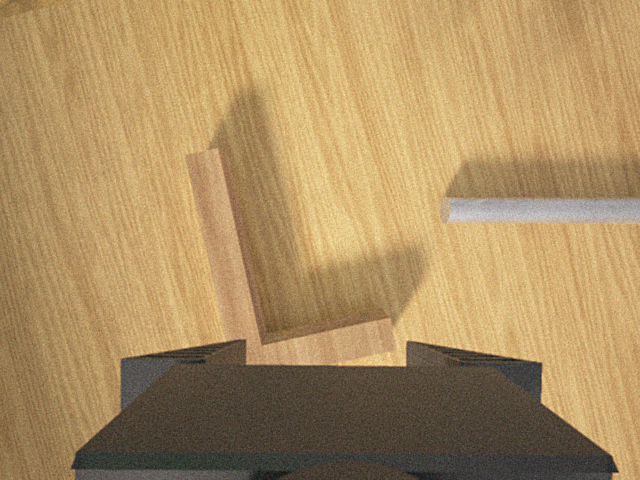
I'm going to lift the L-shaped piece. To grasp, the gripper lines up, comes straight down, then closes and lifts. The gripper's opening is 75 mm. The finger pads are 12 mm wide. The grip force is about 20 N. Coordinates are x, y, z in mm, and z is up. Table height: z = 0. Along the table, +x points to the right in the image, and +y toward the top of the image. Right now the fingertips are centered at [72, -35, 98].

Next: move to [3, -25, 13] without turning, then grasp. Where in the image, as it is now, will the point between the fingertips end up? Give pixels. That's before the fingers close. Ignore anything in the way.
[229, 296]

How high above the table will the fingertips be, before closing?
13 mm

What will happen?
It's held firmly, and lifts cleanly.

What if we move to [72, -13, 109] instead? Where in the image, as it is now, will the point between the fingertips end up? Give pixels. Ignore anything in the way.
[328, 311]

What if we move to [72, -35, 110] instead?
[327, 362]

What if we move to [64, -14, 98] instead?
[309, 306]

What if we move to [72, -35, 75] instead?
[324, 336]
